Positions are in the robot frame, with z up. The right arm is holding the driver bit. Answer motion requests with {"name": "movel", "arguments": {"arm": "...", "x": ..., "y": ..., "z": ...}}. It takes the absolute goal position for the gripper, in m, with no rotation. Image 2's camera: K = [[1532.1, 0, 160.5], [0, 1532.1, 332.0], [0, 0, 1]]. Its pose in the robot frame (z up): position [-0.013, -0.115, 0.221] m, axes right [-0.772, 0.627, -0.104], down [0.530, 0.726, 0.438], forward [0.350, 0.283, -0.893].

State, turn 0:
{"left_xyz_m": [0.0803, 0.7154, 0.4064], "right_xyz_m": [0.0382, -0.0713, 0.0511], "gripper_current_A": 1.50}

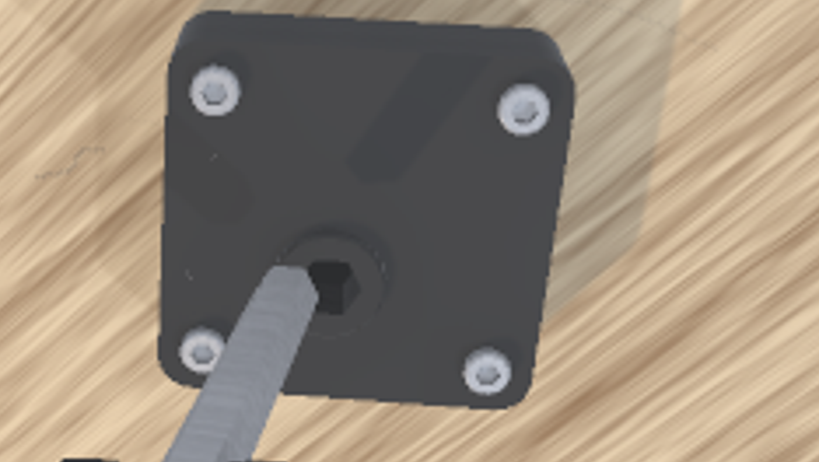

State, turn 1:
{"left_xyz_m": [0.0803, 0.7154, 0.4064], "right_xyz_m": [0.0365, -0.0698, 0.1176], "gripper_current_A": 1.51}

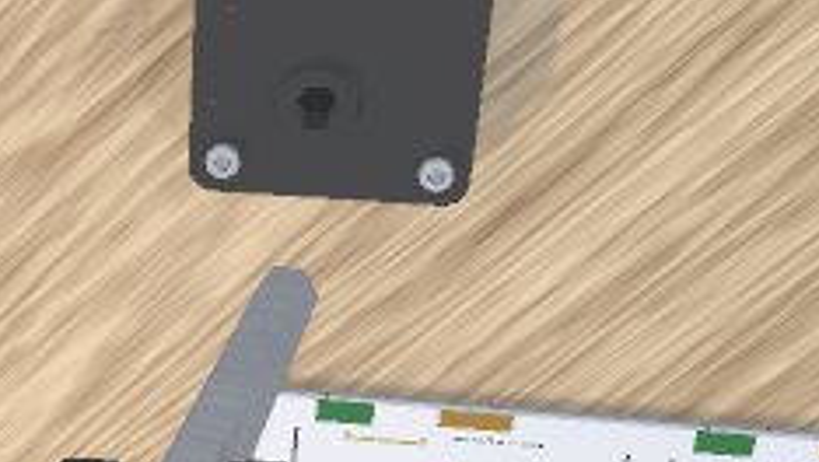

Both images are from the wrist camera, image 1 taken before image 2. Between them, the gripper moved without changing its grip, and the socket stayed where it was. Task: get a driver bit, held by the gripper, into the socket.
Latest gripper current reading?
1.51 A
